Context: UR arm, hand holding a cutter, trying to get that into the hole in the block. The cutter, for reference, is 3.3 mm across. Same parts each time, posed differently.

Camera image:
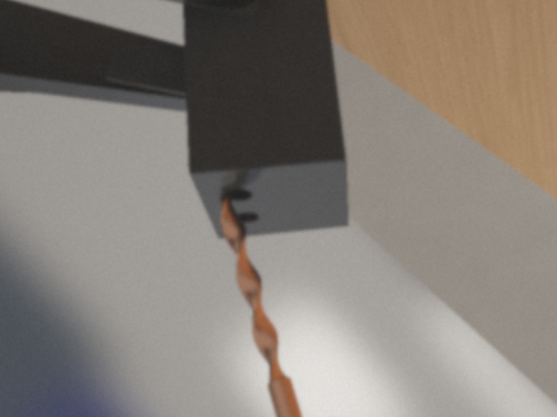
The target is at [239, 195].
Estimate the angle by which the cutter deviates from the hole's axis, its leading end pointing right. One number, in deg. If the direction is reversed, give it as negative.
-11
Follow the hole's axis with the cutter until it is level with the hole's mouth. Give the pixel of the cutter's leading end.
[225, 196]
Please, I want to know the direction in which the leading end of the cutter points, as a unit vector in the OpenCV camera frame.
[-0.35, -0.89, 0.31]

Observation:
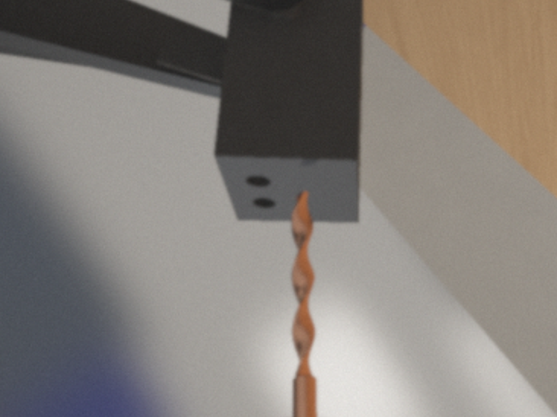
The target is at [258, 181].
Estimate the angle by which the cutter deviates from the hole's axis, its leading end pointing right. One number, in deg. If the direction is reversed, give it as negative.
-3
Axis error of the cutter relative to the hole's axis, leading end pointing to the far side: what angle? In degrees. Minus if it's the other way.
3
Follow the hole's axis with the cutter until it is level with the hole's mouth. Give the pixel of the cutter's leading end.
[303, 169]
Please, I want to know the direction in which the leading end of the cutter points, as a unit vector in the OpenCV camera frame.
[-0.09, -0.90, 0.42]

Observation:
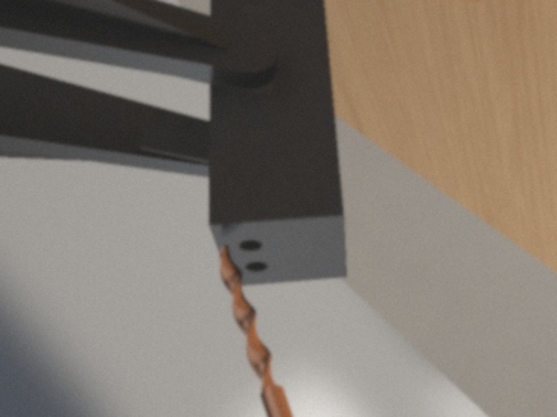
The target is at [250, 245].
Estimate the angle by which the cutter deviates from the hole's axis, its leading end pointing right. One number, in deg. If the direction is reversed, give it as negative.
-13
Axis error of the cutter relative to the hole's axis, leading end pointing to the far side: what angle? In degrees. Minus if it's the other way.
17
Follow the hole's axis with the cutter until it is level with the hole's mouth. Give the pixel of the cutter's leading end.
[224, 236]
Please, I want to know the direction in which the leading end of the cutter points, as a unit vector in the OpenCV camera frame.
[-0.41, -0.68, 0.61]

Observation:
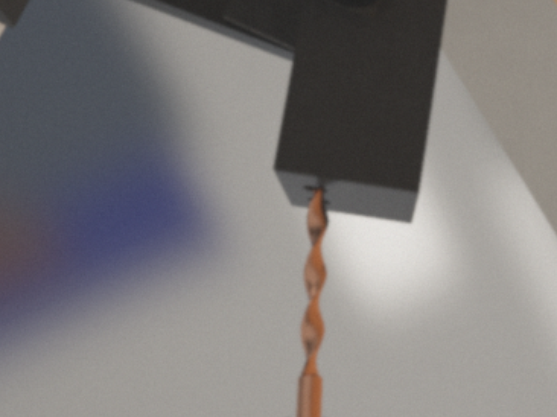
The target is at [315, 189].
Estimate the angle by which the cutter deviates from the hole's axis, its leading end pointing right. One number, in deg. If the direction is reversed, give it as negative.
-6
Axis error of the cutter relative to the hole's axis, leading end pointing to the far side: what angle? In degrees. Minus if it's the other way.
14
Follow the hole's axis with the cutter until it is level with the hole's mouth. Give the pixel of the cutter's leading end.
[320, 184]
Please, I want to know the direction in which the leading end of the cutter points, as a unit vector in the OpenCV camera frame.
[-0.02, -0.92, 0.38]

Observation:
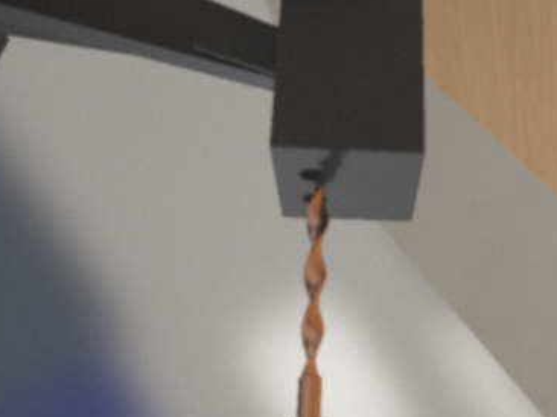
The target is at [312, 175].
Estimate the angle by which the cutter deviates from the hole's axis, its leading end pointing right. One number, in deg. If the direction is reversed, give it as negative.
0
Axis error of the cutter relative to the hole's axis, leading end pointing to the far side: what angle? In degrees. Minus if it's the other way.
0
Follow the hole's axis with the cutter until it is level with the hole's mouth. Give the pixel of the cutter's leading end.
[319, 184]
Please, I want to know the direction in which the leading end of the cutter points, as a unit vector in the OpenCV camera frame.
[-0.02, -0.92, 0.38]

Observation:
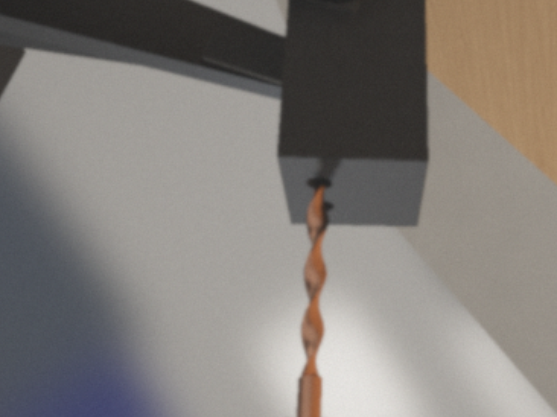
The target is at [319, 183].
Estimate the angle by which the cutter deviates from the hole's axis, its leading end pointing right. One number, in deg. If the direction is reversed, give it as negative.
0
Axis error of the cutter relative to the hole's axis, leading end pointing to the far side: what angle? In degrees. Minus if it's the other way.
0
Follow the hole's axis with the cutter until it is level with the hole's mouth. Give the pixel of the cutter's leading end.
[319, 183]
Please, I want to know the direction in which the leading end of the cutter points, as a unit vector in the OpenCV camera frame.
[-0.02, -0.92, 0.38]

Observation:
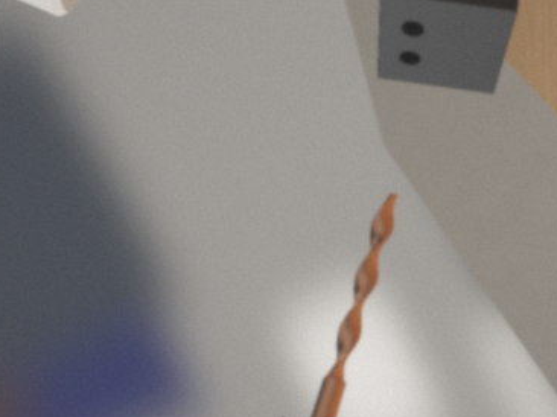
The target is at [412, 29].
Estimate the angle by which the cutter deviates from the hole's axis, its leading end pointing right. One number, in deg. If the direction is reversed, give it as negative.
9
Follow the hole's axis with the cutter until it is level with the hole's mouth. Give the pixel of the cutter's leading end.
[413, 35]
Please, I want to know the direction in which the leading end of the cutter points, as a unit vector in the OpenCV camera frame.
[0.24, -0.90, 0.37]

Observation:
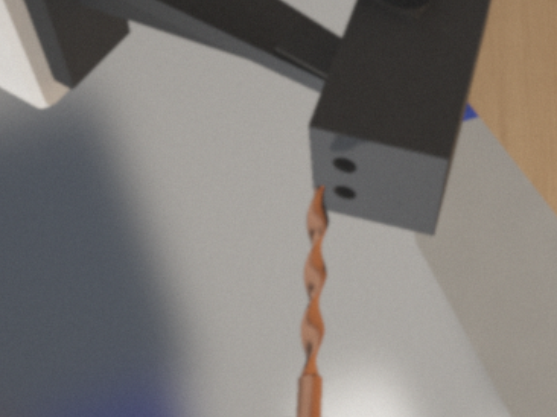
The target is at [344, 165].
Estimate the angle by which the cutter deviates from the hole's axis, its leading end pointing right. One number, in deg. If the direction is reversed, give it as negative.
-15
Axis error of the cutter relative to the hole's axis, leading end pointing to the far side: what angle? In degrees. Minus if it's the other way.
-3
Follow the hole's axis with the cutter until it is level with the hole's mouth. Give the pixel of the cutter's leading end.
[331, 156]
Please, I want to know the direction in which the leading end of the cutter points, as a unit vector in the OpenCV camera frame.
[-0.02, -0.92, 0.38]
